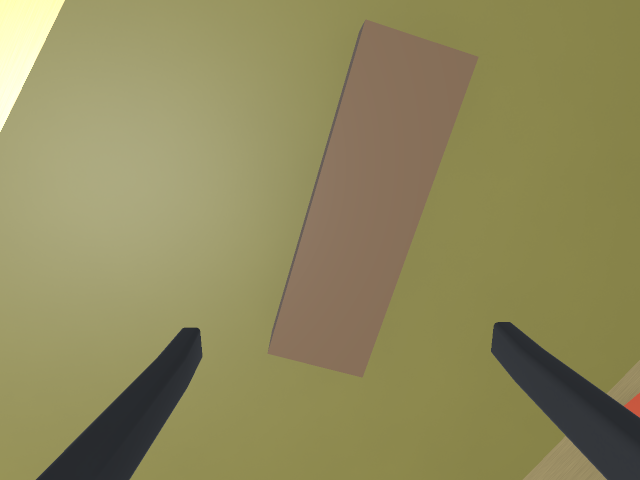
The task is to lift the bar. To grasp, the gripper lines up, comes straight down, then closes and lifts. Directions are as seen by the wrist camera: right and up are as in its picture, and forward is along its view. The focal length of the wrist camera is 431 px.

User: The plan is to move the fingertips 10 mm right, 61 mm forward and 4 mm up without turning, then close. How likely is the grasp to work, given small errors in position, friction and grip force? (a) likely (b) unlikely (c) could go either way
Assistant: a
